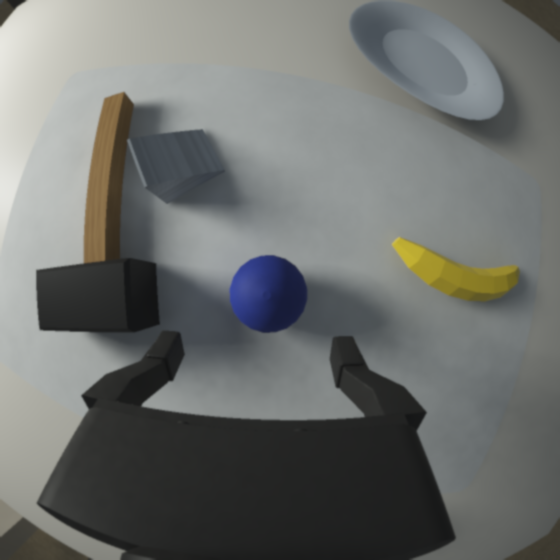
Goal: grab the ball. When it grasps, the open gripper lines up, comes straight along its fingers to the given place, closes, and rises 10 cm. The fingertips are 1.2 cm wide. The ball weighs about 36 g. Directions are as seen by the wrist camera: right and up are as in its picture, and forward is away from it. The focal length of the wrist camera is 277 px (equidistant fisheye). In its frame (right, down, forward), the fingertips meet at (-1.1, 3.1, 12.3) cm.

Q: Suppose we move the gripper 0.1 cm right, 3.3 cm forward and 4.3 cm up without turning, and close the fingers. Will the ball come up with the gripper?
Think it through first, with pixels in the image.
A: Open fingertips: (203, 258) and (323, 260)
Their height above the table: 4.0 cm
Way in: clear.
The fingers overlap it by 0.8 cm from their tips.
They meet a corner or a slope.
That's too steep for friction to hold.
Answer: No
